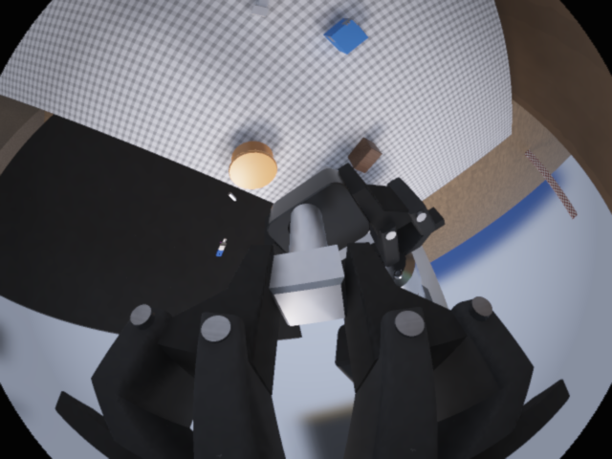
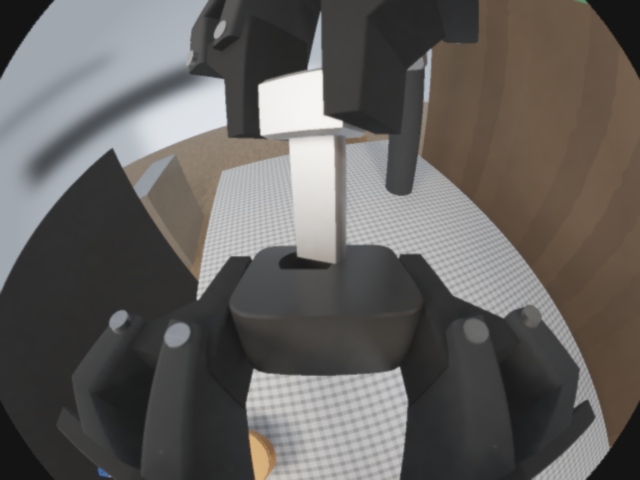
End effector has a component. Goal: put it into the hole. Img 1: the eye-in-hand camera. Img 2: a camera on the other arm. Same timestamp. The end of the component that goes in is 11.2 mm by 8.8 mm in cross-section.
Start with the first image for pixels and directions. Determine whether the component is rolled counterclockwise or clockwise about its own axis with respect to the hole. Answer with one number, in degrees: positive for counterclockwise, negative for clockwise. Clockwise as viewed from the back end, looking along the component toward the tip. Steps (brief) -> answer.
Across its tip, its midline runs from [291, 220] to [321, 214]
Matched to the hole, that would run from [293, 225] to [319, 209]
So it's rolled about 24° clockwise
So: -24
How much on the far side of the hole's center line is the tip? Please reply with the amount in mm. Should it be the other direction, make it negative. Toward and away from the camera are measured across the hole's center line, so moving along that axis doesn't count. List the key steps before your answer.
The first image: tip at [306, 217], hole at [303, 228]
The second image: tip at [321, 253], hole at [305, 261]
Let g be the gap along the axis, d the offset away from the first image's camera, and s the offset to the right in the first image
s ≈ 1.3 mm
In the first image it looks -3.9 mm out along the axis: 0.56 g + 0.83 d - 0.01 s = -3.9
In the second image it looks 1.6 mm out along the axis: 0.89 g - 0.37 d - 0.28 s = 1.6
Solving: g = 0.2 mm, d = -4.8 mm
So: -4.8
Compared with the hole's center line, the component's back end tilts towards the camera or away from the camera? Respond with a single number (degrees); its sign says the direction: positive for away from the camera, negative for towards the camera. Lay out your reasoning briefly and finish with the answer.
Tip at [306, 217]
30 mm back along its center line: [310, 282]
If it were straight, that would be at [311, 280]
The difference has a component of 2.0 px away from the camera
At about 2.69 px/mm, that's 2.0 / 2.69 = 0.7 mm
Its back end leans asin(0.7 / 30) = 1° that way, so its tip points towards the camera
So: 1
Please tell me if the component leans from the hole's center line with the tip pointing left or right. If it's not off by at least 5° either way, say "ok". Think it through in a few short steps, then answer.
Tip at [306, 217]
30 mm back along its center line: [310, 282]
If it were straight, that would be at [311, 280]
The difference has a component of 0.3 px left
At about 4.07 px/mm, that's 0.3 / 4.07 = 0.1 mm
Its back end leans asin(0.1 / 30) = 0° that way
So: ok
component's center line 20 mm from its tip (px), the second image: [318, 164]
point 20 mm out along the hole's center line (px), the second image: [300, 167]
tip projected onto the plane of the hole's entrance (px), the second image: [321, 254]
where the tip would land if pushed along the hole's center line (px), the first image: [306, 217]
